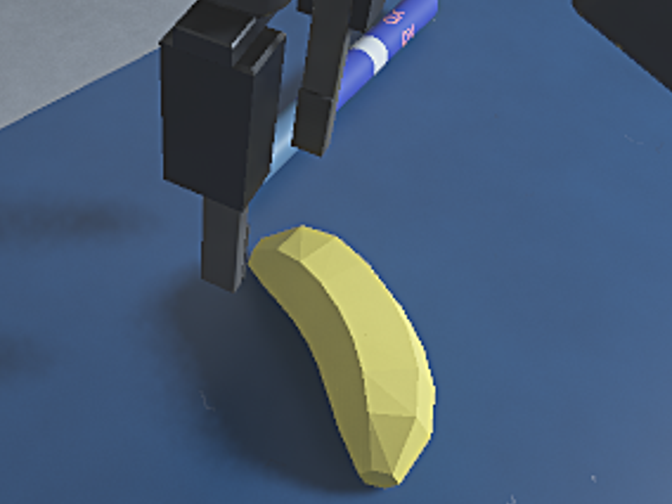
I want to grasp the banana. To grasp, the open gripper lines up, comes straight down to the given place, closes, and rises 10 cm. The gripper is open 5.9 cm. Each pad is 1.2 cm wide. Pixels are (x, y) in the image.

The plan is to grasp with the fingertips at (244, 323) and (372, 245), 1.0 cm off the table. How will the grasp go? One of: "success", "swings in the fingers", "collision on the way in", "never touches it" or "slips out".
success
